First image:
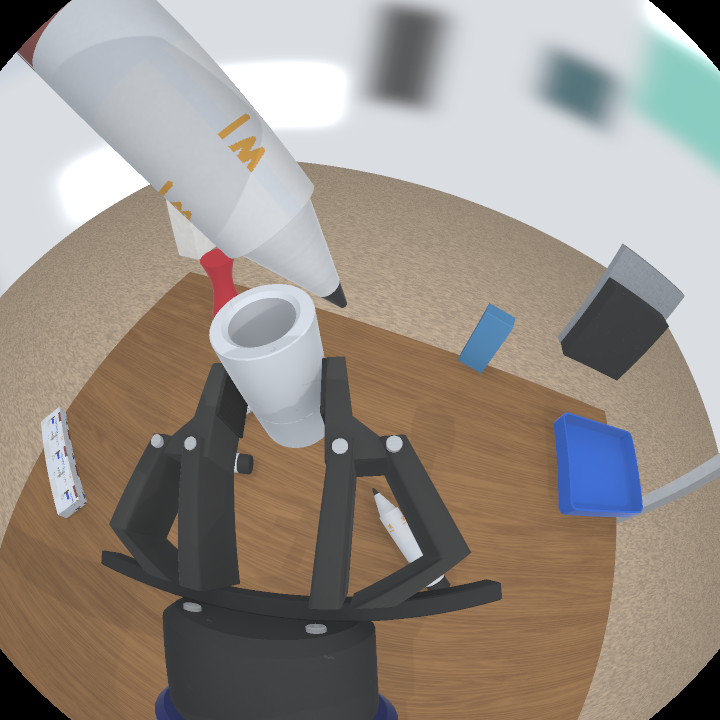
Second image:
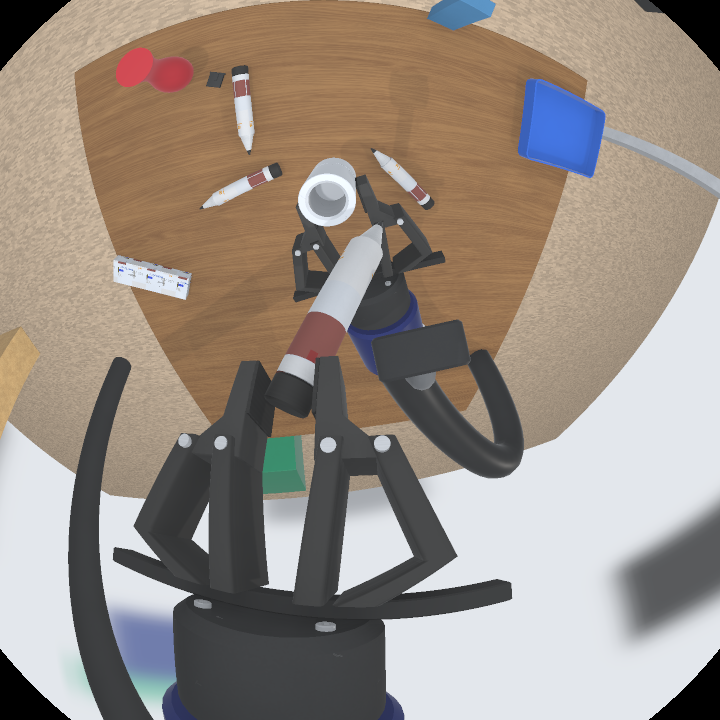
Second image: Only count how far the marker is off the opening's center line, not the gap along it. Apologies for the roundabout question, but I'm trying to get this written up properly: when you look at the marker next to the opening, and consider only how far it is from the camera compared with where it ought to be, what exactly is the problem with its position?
It's too far from the camera

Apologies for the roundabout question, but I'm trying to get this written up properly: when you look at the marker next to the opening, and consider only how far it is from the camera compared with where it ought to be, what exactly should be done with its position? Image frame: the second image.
Move it closer to the camera

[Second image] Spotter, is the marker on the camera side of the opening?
No

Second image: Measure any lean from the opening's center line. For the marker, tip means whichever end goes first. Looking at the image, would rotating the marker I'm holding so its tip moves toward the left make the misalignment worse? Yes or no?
No

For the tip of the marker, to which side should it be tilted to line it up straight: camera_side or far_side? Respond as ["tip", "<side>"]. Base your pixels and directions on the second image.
["tip", "far_side"]

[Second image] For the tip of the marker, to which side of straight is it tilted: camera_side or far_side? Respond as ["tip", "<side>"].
["tip", "camera_side"]

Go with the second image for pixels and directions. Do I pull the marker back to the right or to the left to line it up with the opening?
left

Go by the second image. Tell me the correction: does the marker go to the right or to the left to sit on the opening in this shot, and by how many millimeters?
To the left, 32.0 millimeters

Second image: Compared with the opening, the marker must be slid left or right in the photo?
Left
